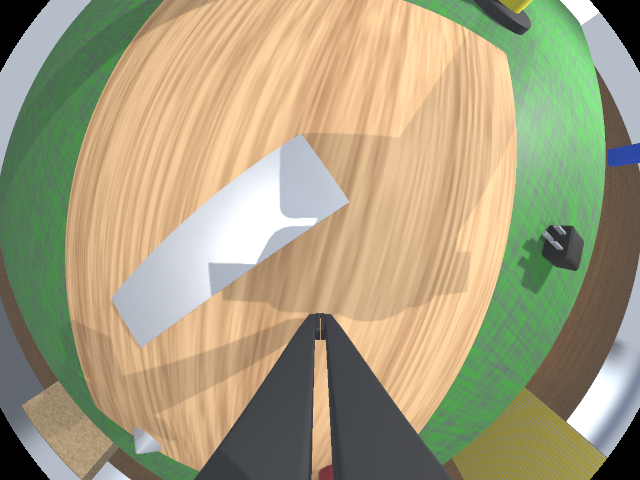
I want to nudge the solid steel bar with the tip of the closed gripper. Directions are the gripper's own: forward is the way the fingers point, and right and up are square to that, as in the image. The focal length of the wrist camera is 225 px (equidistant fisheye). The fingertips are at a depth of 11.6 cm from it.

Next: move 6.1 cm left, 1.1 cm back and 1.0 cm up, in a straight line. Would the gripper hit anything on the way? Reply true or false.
false
